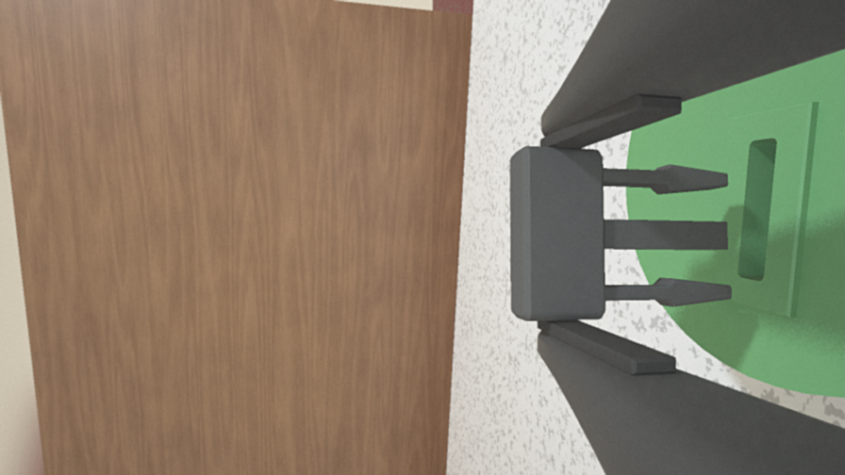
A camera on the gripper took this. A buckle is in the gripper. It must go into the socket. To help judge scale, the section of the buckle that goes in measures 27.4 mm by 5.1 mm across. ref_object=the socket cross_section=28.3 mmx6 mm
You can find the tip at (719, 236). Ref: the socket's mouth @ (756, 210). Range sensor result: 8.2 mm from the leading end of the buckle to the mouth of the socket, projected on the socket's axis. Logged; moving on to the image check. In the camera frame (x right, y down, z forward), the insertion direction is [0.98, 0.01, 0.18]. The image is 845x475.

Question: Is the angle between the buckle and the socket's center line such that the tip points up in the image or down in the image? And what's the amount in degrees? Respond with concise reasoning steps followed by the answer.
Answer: Tip at (719, 236)
30 mm back along its center line: (580, 234)
If it were straight, that would be at (580, 234)
The difference has a component of 0.0 px down in the image
At about 5.32 px/mm, that's 0.0 / 5.32 = 0.0 mm
Its rear end leans asin(0.0 / 30) = 0° that way
Final answer: 0°
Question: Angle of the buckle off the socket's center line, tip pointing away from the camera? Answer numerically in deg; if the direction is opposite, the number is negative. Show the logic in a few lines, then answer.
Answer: Tip at (719, 236)
30 mm back along its center line: (580, 234)
If it were straight, that would be at (580, 234)
The difference has a component of 0.0 px closer to the camera
At about 2.8 px/mm, that's 0.0 / 2.8 = 0.0 mm
Its rear end leans asin(0.0 / 30) = 0° that way
Final answer: 0
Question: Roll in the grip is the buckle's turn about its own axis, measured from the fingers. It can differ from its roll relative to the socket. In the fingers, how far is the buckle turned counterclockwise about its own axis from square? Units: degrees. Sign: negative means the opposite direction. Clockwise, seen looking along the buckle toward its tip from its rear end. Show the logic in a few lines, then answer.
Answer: Across its tip, its midline runs from (717, 175) to (720, 298)
Square in the fingers, that would run from (720, 174) to (717, 297)
So it's rolled about 4° counterclockwise
Final answer: 4
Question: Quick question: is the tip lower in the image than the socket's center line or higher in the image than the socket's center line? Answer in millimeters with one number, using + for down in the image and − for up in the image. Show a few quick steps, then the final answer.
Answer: Tip at (719, 236), socket at (756, 210)
Gap along the axis ≈ 8.2 mm
Pushed straight in, it lands at (754, 236)
Its miss has a component of 26.5 px down in the image
Scale that way ≈ 4.95 px/mm
Offset = 26.5 / 4.95 = 5.4 mm
Final answer: 5.4
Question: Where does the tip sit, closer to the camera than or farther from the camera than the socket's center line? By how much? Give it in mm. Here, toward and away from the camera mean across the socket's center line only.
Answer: 0.2 mm farther
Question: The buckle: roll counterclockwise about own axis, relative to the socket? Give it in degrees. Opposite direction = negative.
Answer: 8
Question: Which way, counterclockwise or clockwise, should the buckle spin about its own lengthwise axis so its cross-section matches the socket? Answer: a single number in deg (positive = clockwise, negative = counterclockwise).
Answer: 8
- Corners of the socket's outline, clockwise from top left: (749, 140), (777, 137), (763, 282), (737, 276)
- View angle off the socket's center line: 43°
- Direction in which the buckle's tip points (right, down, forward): [0.98, 0.01, 0.18]
